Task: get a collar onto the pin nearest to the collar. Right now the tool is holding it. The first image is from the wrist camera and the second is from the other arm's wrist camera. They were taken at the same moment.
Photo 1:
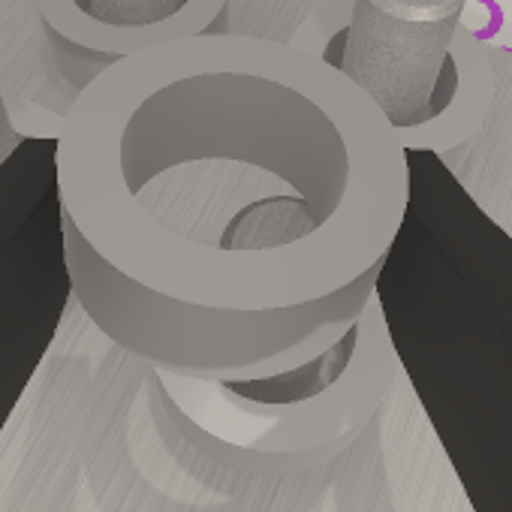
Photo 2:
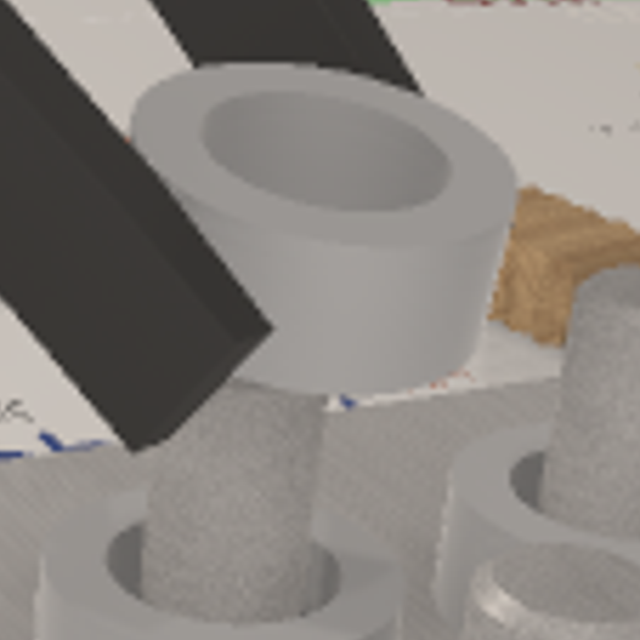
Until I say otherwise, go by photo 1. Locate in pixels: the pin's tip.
[286, 249]
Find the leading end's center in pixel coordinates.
[222, 236]
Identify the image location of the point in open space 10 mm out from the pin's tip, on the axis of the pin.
[291, 221]
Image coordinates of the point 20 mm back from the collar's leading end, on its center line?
[235, 157]
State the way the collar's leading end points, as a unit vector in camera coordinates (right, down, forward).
[-0.11, 0.64, 0.76]
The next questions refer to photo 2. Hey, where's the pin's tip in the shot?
[247, 343]
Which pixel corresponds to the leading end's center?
[297, 294]
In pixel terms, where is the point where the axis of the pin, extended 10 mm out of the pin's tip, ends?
[255, 268]
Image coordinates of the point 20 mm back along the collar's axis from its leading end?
[325, 154]
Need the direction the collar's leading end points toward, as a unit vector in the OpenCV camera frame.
[-0.17, 0.78, 0.60]
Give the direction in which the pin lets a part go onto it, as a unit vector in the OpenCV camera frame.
[-0.11, 0.86, 0.49]
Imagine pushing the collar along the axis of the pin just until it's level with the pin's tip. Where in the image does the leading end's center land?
[294, 323]
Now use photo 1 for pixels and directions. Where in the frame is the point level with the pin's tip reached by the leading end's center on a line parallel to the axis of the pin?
[222, 247]
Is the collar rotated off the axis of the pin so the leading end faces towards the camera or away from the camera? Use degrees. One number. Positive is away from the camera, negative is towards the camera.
-8
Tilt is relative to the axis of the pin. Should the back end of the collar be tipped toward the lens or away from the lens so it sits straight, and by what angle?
Toward the lens, 8°
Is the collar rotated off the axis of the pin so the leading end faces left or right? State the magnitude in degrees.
left, 4 deg
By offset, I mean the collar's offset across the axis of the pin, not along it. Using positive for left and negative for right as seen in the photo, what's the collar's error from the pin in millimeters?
+10.6 mm
